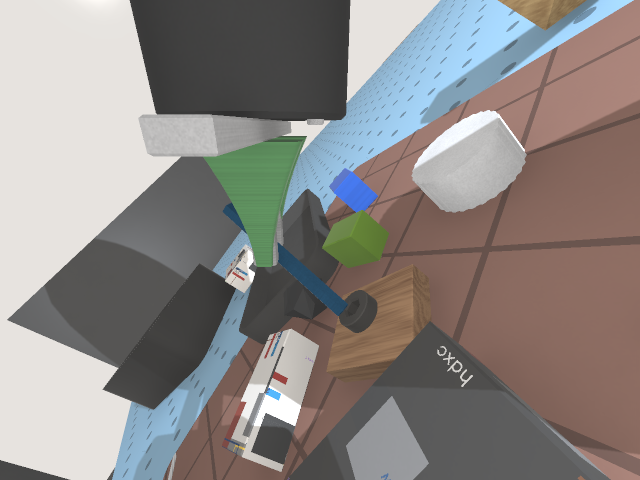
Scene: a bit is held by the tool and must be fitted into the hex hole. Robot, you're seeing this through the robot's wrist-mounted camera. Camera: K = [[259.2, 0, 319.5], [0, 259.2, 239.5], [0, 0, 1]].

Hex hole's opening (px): [352, 306]
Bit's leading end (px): [343, 310]
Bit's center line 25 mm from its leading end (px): [297, 269]
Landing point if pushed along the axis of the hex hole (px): [348, 313]
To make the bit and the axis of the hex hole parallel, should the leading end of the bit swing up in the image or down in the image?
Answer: Up
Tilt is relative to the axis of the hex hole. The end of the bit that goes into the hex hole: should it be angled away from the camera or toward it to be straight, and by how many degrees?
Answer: Away from the camera, 27.5°
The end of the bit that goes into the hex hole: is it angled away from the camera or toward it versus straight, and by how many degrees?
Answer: Toward the camera, 27.5°
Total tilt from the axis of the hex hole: 28.2°
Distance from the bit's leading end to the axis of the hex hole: 0.32 cm
